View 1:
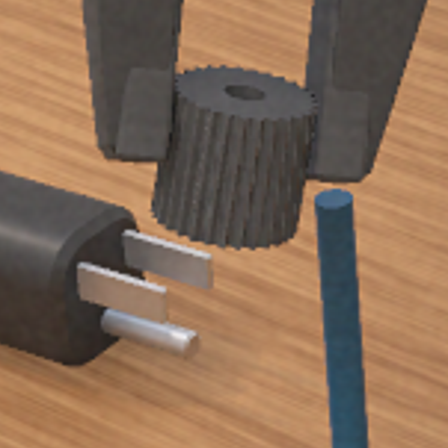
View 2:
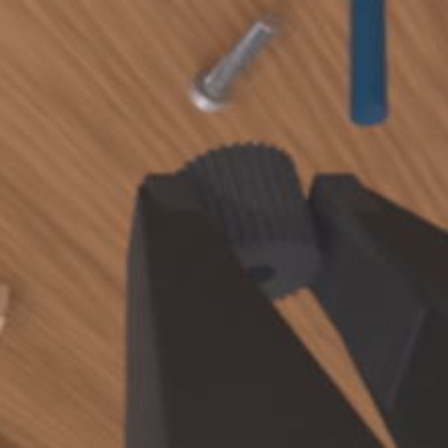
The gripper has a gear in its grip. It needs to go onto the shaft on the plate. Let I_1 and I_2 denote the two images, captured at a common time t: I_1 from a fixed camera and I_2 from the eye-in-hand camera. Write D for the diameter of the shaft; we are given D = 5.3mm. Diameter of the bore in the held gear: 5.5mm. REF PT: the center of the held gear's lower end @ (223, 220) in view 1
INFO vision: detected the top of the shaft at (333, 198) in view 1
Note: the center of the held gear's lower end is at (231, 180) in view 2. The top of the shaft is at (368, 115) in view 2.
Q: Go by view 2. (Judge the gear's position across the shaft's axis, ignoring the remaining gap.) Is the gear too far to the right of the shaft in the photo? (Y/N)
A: N
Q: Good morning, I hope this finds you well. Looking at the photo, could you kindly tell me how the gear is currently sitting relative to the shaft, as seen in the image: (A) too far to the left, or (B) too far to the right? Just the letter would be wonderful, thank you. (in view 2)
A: A
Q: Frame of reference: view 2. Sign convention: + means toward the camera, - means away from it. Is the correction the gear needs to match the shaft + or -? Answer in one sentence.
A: The correction is +.
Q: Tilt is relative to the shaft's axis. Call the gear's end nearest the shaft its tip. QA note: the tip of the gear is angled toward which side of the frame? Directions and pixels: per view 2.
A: Left
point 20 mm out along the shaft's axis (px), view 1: (324, 67)
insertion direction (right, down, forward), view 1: [0.06, 0.90, 0.43]
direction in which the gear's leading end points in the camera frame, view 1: [-0.16, 0.94, 0.31]
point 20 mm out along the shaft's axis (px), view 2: (370, 228)
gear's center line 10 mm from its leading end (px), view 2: (244, 231)
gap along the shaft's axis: 6.2 mm
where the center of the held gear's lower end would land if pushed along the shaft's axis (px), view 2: (233, 149)
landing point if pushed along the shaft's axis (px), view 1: (227, 260)
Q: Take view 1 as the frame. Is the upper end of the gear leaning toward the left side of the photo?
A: No
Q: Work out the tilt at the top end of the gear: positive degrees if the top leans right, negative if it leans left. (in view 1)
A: +13°
